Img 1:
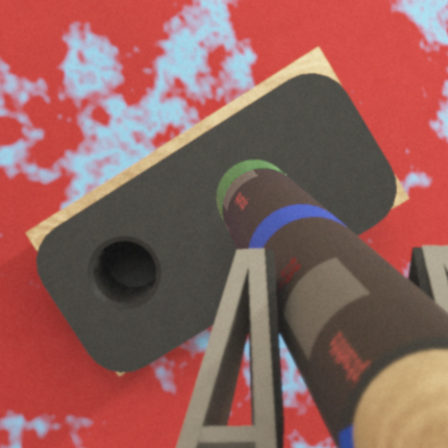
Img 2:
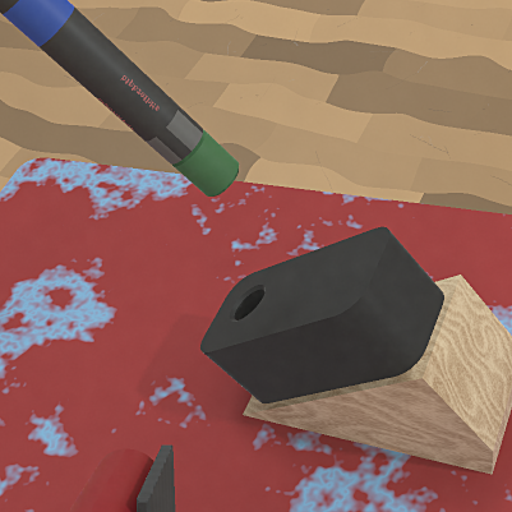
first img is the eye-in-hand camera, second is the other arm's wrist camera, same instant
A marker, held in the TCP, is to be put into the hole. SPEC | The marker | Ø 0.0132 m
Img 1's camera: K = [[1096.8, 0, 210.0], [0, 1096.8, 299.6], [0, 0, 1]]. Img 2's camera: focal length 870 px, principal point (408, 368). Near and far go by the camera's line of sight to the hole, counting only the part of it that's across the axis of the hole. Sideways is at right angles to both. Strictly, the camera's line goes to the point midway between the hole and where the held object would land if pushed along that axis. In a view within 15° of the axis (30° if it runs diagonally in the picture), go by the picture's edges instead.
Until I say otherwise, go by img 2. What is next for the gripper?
Swing the marker's rear end 4 deg toward the top of the picture and 5 deg away from the viewer, pivoting on its leading end. Shift the marker 21.6 mm toward the bottom of the picture and 24.4 mm away from the viewer. Then push it straight in.
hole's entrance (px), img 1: (124, 272)
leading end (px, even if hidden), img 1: (253, 196)
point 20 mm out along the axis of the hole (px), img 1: (115, 286)
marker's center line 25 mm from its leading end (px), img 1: (269, 218)
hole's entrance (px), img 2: (247, 302)
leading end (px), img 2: (224, 181)
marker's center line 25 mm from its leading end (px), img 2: (157, 119)
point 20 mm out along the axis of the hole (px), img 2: (204, 262)
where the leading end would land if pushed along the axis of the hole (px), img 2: (316, 276)
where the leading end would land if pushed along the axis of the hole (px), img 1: (248, 184)
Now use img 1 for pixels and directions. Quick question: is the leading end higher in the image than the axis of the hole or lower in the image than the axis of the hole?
higher
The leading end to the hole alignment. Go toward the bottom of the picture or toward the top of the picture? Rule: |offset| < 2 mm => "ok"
down
